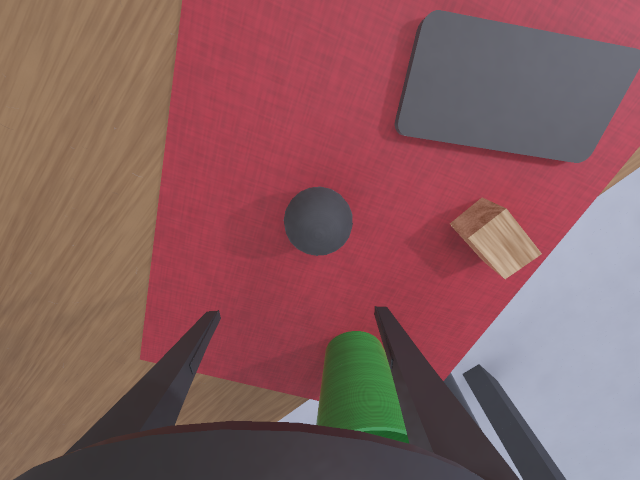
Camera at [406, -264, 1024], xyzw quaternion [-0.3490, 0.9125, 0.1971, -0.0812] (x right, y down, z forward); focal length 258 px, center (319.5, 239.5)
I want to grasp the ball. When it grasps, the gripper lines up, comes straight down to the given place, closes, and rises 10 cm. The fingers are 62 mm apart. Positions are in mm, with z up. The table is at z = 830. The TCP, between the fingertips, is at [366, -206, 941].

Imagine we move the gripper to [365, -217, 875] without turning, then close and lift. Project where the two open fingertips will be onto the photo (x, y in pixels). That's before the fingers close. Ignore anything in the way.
[267, 233] and [366, 230]

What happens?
It slips out of the fingers as they lift.
